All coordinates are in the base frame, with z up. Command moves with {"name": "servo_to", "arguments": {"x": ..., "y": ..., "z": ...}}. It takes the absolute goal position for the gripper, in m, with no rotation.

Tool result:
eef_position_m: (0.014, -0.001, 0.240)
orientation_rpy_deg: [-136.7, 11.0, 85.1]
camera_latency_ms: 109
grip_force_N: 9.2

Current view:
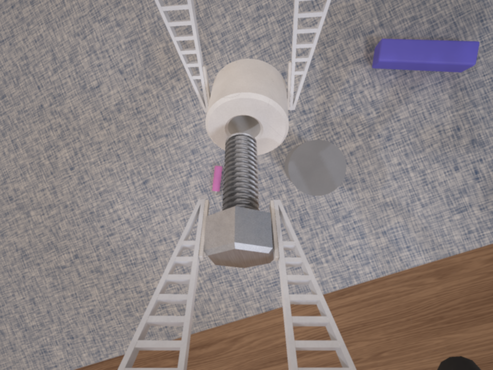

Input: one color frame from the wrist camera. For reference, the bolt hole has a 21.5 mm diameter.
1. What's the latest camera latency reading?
109 ms

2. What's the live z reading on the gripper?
0.240

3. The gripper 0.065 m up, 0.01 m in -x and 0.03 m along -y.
{"name": "servo_to", "arguments": {"x": 0.004, "y": -0.031, "z": 0.305}}
